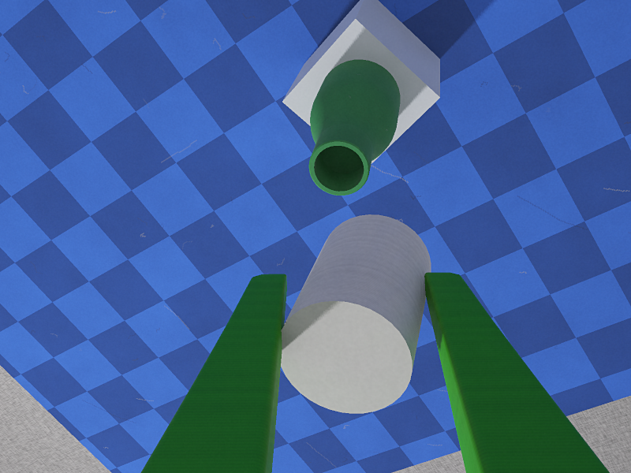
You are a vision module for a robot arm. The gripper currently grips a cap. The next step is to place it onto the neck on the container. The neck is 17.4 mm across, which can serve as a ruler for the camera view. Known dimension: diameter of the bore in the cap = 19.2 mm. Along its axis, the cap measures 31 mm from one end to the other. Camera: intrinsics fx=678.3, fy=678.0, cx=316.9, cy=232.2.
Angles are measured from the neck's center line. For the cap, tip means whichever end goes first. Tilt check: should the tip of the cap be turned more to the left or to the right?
left
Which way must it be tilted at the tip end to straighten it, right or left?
left
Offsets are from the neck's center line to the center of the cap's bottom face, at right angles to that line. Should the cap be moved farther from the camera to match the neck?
Yes
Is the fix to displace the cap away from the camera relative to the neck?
Yes
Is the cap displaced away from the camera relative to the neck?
No
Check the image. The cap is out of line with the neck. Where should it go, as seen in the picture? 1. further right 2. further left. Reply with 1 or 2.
2
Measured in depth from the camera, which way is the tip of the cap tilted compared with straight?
Away from the camera
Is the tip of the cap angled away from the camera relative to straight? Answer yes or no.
yes
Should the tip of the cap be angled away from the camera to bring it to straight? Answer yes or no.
no
